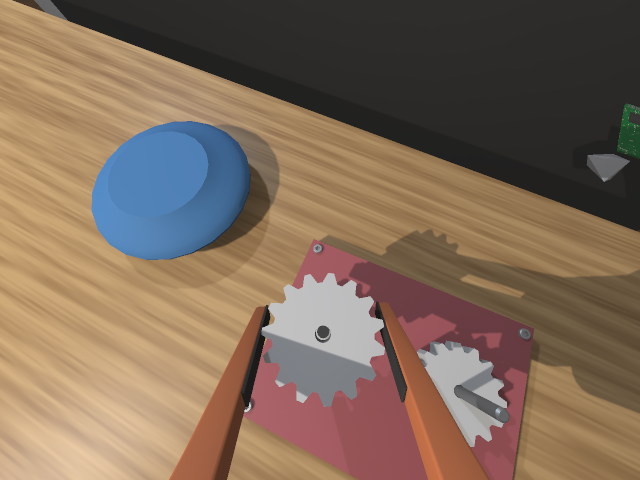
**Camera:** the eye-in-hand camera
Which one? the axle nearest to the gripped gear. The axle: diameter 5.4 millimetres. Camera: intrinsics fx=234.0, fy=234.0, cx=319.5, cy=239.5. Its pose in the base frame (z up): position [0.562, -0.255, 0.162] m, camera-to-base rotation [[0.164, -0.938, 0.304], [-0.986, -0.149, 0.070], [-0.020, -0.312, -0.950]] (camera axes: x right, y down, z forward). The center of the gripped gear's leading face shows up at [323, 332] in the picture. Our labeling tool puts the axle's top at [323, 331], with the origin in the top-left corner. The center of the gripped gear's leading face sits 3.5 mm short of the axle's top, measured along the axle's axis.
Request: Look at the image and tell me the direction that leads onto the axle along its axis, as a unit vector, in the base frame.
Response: [0.00, 0.00, -1.00]

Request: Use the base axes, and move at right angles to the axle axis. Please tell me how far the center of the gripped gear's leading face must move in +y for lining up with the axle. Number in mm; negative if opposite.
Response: 0.0

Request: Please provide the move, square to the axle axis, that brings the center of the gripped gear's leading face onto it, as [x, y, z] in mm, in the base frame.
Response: [0.0, 0.0, 0.0]

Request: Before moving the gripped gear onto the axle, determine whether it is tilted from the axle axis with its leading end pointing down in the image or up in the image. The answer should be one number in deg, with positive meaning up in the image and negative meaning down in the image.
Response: 0

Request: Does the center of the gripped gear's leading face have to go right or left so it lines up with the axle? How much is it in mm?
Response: 0.0 mm

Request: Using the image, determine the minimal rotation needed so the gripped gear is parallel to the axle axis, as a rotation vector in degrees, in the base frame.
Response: [0, 0, 0]
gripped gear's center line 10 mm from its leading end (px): [323, 334]
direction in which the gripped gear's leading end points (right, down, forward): [0.02, 0.31, 0.95]
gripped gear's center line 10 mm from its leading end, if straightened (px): [322, 334]
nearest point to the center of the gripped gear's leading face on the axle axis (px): [323, 332]
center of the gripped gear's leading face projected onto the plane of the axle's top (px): [323, 331]
